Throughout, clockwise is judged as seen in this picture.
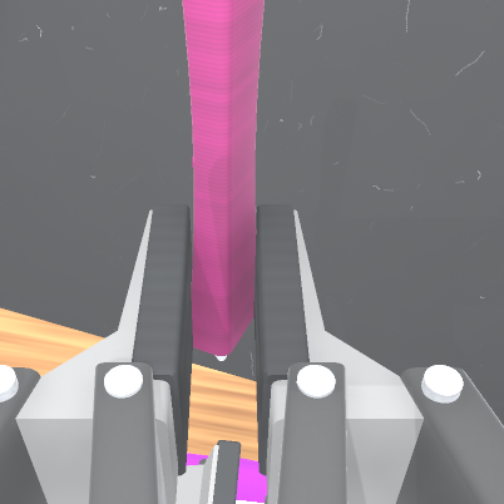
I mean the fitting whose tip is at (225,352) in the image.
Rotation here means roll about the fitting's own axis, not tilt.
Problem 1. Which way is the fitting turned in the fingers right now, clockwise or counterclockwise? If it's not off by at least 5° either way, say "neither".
clockwise
